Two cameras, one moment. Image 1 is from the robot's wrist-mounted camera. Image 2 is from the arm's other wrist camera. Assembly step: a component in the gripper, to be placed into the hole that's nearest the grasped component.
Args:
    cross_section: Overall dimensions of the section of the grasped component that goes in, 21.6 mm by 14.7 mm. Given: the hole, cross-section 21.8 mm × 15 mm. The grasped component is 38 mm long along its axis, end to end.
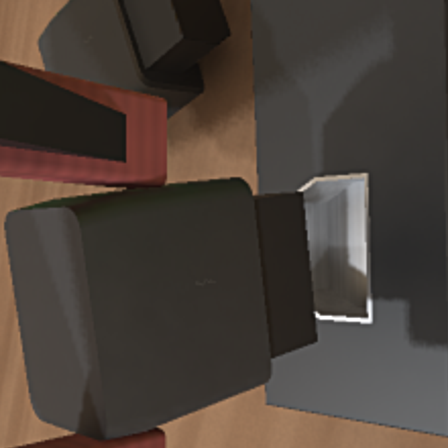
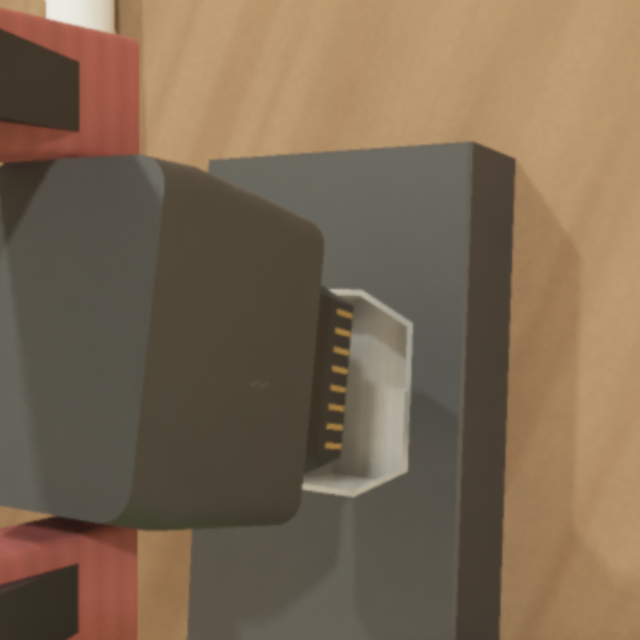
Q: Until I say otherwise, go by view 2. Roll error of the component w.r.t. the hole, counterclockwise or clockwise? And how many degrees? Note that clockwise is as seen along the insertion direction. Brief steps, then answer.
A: Across its leading end, its midline runs from [272, 482] to [292, 273]
Matched to the hole, that would run from [272, 482] to [292, 273]
So it's rolled about 0°
=> 0 degrees
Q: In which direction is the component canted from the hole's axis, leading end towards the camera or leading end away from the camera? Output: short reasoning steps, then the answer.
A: Leading end at [282, 376]
30 mm back along its center line: [112, 342]
If it were straight, that would be at [84, 378]
The difference has a component of 26.2 px towards the camera
At about 9.18 px/mm, that's 26.2 / 9.18 = 2.9 mm
Its tail end leans asin(2.9 / 30) = 6° that way, so its leading end points away from the camera
=> away
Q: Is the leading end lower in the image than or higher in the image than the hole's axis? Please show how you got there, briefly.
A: Leading end at [282, 376], hole at [344, 391]
Gap along the axis ≈ 13.3 mm
Pushed straight in, it lands at [346, 375]
Its miss has a component of 16.1 px up in the image
Scale that way ≈ 8.91 px/mm
Offset = 16.1 / 8.91 = 1.8 mm
=> higher
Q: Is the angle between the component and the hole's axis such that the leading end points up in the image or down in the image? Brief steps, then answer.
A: Leading end at [282, 376]
30 mm back along its center line: [112, 342]
If it were straight, that would be at [84, 378]
The difference has a component of 35.0 px up in the image
At about 12.38 px/mm, that's 35.0 / 12.38 = 2.8 mm
Its tail end leans asin(2.8 / 30) = 5° that way, so its leading end points down in the image
=> down
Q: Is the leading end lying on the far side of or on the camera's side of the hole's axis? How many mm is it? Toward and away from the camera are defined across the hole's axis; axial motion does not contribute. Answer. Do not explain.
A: camera's side, 0.3 mm
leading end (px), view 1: [273, 266]
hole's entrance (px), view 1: [326, 248]
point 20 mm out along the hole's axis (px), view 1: [244, 256]
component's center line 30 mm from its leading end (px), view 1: [107, 308]
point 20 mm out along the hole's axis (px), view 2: [244, 395]
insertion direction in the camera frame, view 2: [0.61, 0.06, 0.79]
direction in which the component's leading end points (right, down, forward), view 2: [0.53, 0.16, 0.83]
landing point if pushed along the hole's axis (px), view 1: [325, 260]
